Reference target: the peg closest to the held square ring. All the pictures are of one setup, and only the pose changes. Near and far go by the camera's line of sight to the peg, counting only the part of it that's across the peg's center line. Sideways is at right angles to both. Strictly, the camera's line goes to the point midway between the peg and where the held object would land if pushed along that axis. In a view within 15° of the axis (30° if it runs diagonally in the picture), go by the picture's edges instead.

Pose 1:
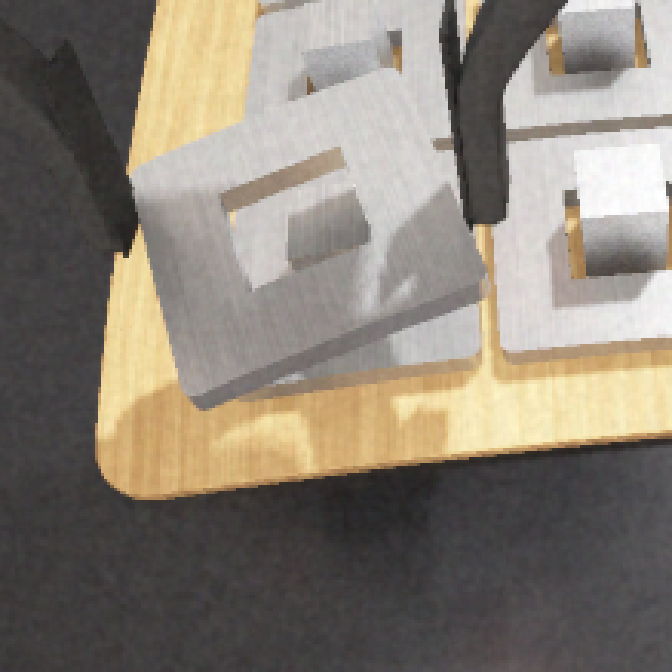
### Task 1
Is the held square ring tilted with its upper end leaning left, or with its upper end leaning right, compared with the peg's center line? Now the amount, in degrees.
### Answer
Right, 2 deg
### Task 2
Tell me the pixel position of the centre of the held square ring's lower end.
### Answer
[302, 235]
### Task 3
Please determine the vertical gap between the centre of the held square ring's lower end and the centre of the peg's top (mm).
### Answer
11.8 mm

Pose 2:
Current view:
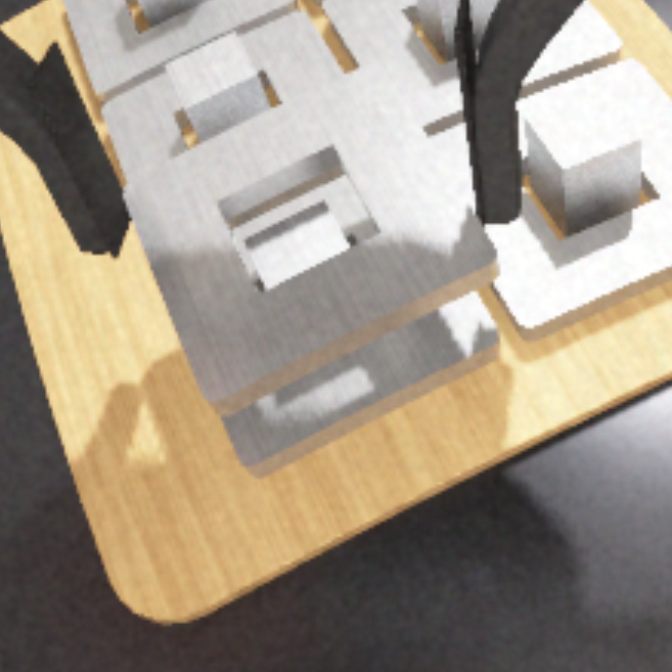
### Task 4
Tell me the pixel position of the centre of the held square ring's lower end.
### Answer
[304, 235]
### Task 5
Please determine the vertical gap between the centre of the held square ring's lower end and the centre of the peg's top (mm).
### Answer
2.6 mm

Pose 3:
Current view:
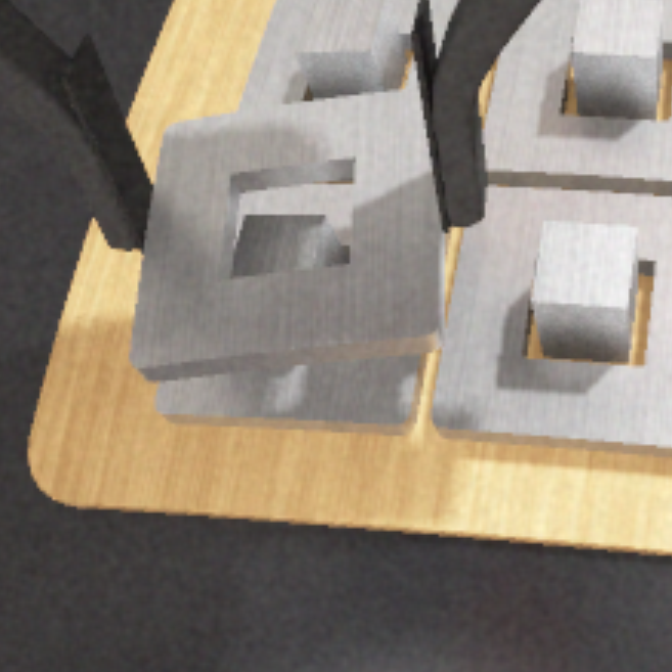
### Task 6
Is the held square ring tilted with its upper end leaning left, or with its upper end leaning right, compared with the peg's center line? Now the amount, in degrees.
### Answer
Right, 3 deg
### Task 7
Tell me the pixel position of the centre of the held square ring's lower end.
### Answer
[296, 235]
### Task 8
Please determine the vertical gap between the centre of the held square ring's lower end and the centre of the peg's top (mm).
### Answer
4.7 mm

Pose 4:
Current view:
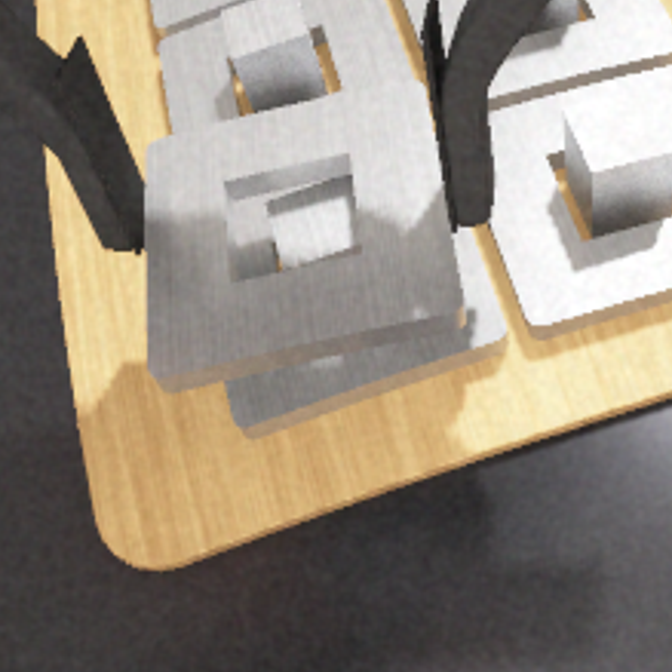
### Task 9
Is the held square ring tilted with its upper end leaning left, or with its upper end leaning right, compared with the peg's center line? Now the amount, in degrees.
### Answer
Right, 2 deg
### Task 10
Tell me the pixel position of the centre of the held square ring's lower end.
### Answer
[298, 235]
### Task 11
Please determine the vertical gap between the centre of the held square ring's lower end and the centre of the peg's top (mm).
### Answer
1.1 mm

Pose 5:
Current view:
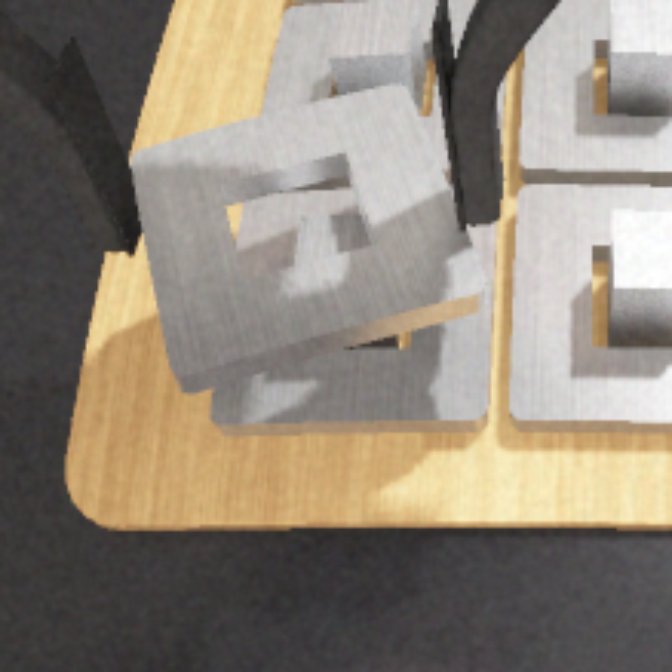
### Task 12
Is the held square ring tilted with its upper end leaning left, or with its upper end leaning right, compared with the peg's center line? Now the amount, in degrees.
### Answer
Right, 8 deg
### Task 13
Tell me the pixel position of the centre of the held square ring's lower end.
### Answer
[300, 235]
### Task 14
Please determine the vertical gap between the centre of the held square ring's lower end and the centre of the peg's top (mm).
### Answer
4.2 mm
